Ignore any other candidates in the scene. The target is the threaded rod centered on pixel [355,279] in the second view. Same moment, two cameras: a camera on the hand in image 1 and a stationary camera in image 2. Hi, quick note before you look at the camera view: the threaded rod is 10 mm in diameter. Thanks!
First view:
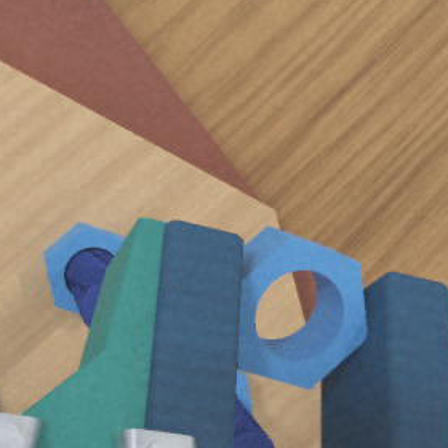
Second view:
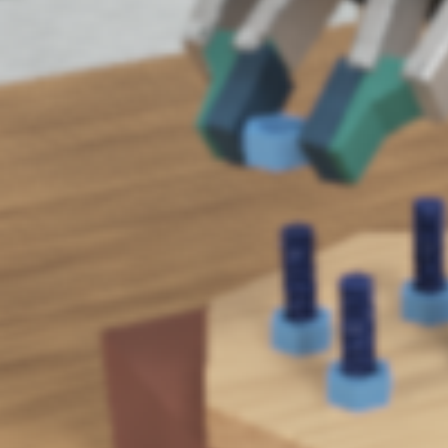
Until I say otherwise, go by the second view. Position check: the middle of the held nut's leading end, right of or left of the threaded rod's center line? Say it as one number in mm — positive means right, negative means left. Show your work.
Leading end at [280, 158], threaded rod at [355, 279]
Gap along the axis ≈ 35.7 mm
Pushed straight on, it lands at [287, 289]
Its miss has a component of 68.8 px left
Scale that way ≈ 3.91 px/mm
Offset = 68.8 / 3.91 = 17.6 mm
Answer: -17.6
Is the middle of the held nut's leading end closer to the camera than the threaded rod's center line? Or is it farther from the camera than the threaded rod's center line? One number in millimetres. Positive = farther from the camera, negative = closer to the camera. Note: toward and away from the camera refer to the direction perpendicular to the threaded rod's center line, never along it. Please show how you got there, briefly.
The second view: leading end at [280, 158], threaded rod at [355, 279]
The first view: leading end at [276, 297], threaded rod at [112, 309]
Let g be the gap along the axis, d the offset away from the second view's camera, and s the offset to the right in the second view
s ≈ -17.6 mm
In the second view it looks 30.3 mm out along the axis: 0.91 g + 0.41 d + 0.01 s = 30.3
In the first view it looks 8.3 mm out along the axis: 0.29 g + 0.94 d - 0.17 s = 8.3
Solving: g = 35.9 mm, d = -5.4 mm
Answer: -5.4
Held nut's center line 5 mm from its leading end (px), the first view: [290, 308]
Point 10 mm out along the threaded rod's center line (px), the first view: [121, 326]
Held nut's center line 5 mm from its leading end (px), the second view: [279, 139]
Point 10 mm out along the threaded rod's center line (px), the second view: [354, 243]
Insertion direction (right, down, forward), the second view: [-0.01, 0.89, 0.45]
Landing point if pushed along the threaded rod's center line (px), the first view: [206, 246]
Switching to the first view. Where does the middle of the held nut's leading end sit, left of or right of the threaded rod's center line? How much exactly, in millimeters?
Right, 15.7 mm
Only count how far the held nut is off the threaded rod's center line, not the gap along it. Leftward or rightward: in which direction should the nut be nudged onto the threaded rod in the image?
Leftward
